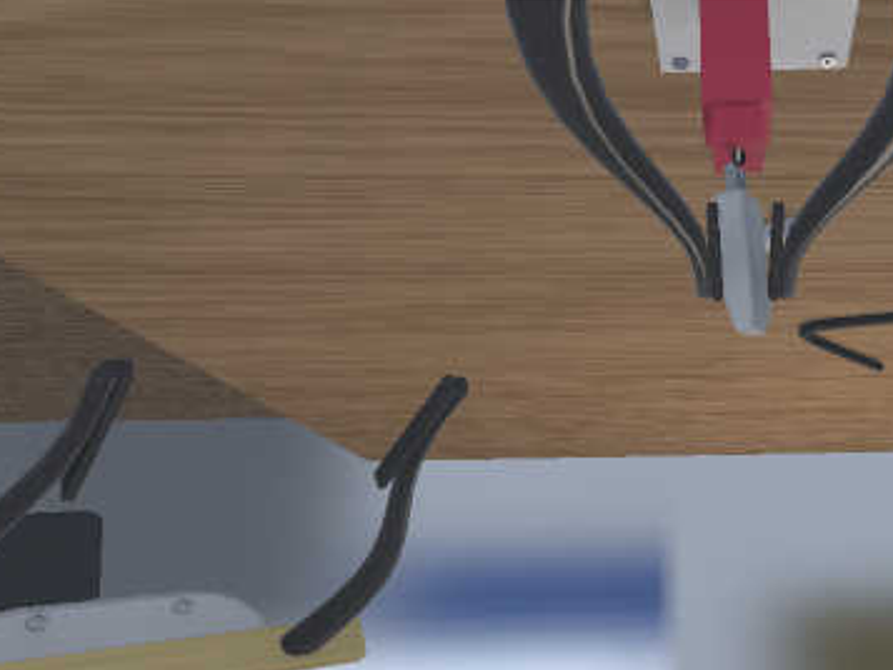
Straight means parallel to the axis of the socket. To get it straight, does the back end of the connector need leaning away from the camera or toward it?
Toward the camera
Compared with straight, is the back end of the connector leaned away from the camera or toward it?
Away from the camera
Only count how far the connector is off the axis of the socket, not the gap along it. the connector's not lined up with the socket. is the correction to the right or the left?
to the right
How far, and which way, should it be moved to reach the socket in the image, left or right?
0.9 mm right
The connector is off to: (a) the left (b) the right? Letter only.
a
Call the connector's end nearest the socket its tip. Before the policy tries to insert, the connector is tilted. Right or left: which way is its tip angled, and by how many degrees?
Left, 4 degrees
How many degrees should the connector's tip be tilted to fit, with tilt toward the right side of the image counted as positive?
4°
